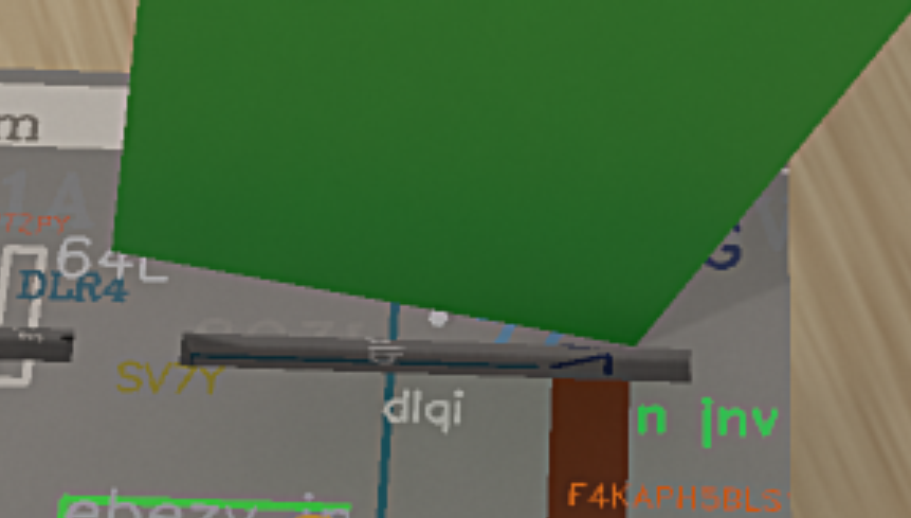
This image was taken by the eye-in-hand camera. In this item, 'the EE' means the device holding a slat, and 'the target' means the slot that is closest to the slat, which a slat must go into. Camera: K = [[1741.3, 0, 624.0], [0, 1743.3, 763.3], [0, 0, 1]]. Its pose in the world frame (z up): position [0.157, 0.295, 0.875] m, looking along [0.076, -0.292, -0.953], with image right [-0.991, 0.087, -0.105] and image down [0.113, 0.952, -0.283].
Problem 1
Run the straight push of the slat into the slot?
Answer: Not yet. Tilt the slat's back end 16° to the left and 9° further from the camera, pivoting on its leading end. Shift the slat 0.0041 m to the right and 0.0044 m nearer to the camera. Then slide it straight in.
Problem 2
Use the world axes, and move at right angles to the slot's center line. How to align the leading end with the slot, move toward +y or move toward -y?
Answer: +y
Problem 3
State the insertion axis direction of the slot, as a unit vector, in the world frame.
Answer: [0.13, -0.01, -0.99]
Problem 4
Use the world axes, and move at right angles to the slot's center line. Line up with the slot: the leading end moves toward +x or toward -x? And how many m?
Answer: -x, 0.0045 m
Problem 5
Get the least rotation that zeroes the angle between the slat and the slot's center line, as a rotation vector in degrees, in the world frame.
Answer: [7, 17, 1]
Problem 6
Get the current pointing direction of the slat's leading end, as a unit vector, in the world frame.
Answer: [0.41, -0.13, -0.90]
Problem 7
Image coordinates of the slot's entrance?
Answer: (437, 357)
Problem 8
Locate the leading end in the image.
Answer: (386, 285)
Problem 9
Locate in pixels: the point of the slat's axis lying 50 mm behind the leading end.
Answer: (508, 16)
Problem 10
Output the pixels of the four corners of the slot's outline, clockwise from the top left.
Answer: (182, 332), (692, 349), (691, 382), (179, 365)
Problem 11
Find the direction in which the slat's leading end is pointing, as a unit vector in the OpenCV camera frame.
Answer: [-0.32, 0.17, 0.93]
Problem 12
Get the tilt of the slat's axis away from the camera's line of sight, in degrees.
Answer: 28°
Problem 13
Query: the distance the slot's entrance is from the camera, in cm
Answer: 19.9 cm
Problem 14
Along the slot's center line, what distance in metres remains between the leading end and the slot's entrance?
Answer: 0.0086 m
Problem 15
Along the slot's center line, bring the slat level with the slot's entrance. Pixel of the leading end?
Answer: (394, 327)
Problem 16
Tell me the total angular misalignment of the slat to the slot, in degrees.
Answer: 18°
